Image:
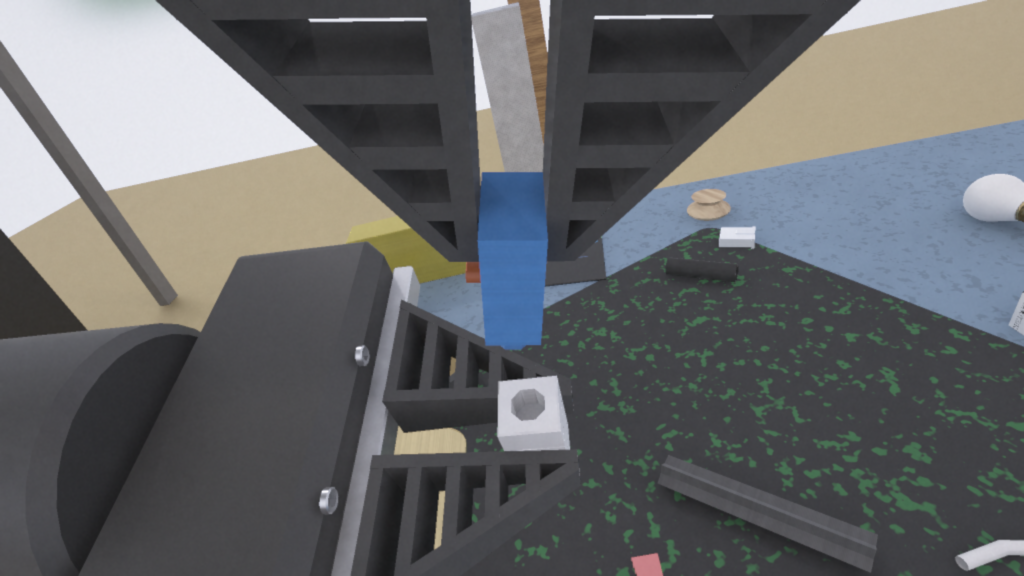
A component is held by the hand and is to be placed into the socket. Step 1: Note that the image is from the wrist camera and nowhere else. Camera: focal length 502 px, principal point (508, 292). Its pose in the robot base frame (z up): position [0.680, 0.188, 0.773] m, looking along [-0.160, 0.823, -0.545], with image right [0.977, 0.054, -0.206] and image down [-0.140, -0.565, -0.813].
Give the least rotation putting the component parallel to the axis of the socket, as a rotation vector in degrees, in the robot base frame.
[0, -10, -3]
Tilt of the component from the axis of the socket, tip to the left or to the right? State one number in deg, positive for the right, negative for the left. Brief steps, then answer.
Tip at (512, 333)
20 mm back along its center line: (512, 249)
If it were straight, that would be at (487, 251)
The difference has a component of 24.8 px to the right
At about 7.03 px/mm, that's 24.8 / 7.03 = 3.5 mm
Its rear end leans asin(3.5 / 20) = 10° that way, so its tip points to the left
Answer: -10
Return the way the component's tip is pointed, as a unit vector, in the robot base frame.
[-0.20, 0.25, -0.95]
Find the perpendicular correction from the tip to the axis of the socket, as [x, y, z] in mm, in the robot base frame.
[-1.4, -0.3, 0.0]
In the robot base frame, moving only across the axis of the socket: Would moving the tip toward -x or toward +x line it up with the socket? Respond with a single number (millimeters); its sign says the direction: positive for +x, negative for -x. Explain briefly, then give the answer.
Move to the right ≈ -1.5 mm, along [0.97, 0.25, 0.04]
Move away from the viewer ≈ 0.0 mm, along [-0.25, 0.94, 0.25]
x: -1.5 × 0.97 + 0.0 × -0.25 = -1.5 mm
Answer: -1.5
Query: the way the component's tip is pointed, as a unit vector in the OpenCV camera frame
[0.01, 0.66, 0.75]
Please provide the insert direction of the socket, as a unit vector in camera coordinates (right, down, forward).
[0.19, 0.65, 0.74]
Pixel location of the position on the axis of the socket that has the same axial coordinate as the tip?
(504, 336)
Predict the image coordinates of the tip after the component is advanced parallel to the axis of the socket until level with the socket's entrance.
(534, 402)
